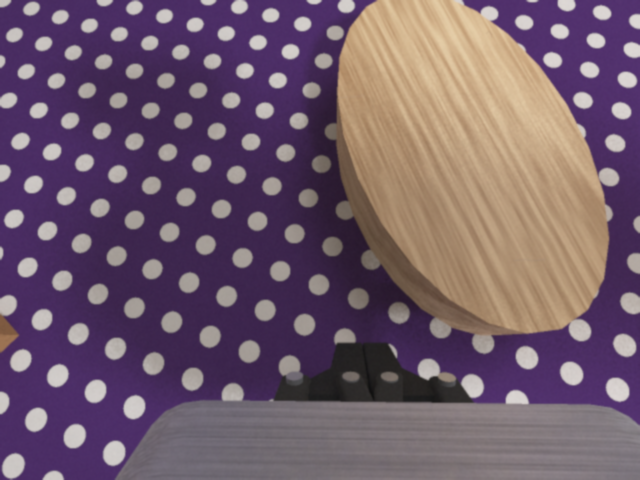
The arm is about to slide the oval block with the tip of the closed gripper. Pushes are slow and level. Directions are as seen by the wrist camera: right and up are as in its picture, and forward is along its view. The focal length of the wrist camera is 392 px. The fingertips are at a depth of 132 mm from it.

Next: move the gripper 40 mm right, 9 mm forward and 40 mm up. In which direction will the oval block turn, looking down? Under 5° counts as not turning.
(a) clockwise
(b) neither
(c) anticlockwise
c

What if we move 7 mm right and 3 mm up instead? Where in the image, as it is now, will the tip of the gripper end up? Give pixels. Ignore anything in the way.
(382, 353)
